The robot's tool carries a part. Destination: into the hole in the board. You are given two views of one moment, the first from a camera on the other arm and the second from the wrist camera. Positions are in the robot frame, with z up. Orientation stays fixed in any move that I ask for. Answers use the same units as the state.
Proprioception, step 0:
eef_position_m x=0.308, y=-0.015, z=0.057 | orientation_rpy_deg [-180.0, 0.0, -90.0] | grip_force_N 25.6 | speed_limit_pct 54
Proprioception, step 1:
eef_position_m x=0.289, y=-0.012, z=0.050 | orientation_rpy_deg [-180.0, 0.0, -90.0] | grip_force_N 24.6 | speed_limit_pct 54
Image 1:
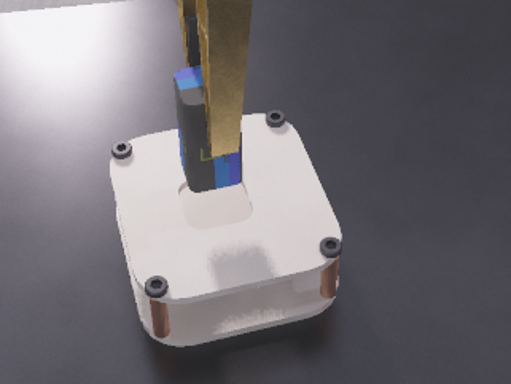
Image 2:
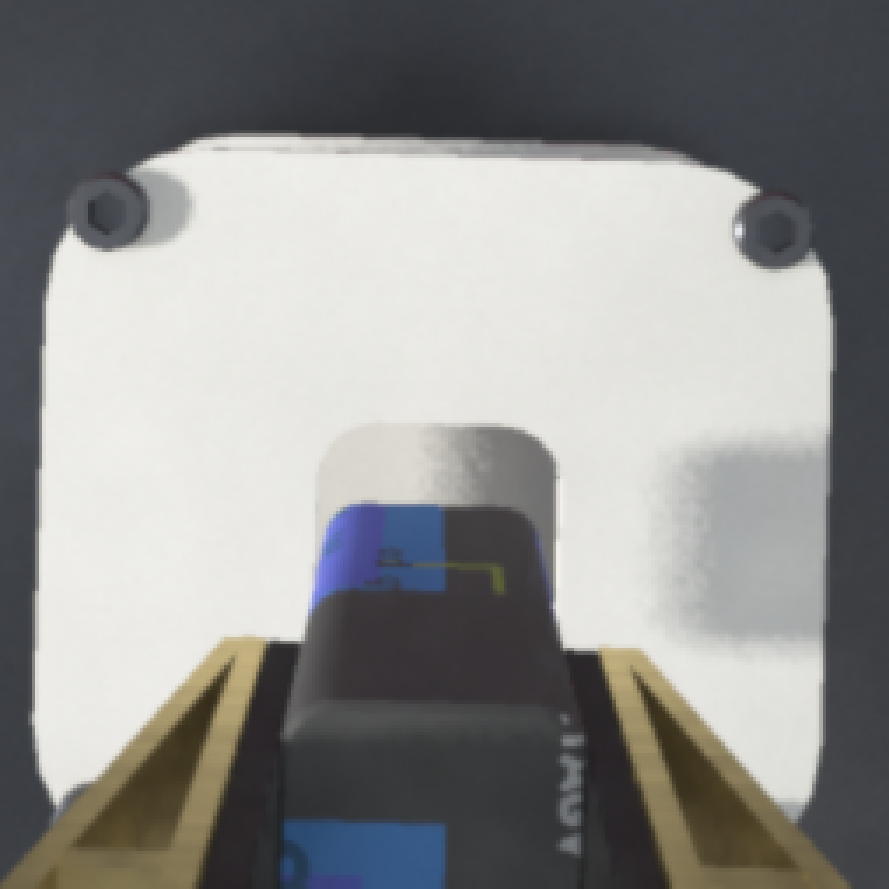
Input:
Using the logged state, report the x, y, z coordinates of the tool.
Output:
x=0.289, y=-0.012, z=0.050
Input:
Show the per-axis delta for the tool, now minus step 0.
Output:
x=-0.019, y=0.003, z=-0.007
